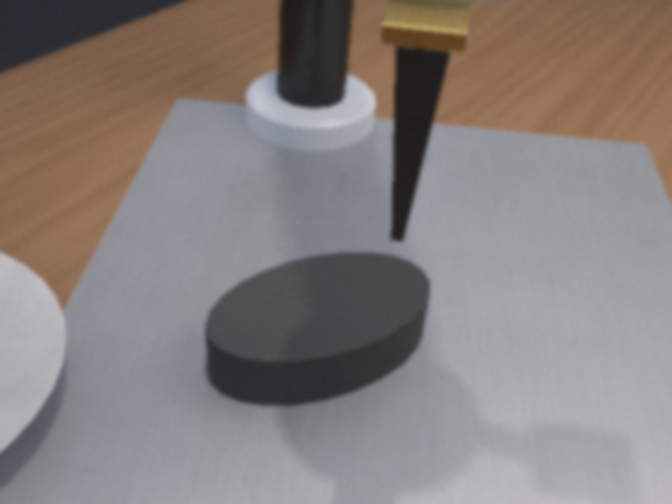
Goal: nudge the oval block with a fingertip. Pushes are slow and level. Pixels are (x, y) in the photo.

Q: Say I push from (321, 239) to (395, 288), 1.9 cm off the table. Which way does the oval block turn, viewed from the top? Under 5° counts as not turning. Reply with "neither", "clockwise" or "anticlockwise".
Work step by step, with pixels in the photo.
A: In the photo, it goes mostly right.
The center of mass is at (320, 324). Projected to the push's height, it's at (321, 316).
The push's line passes above the center of mass.
Pushing right, above the center of mass, turns it clockwise.
Answer: clockwise
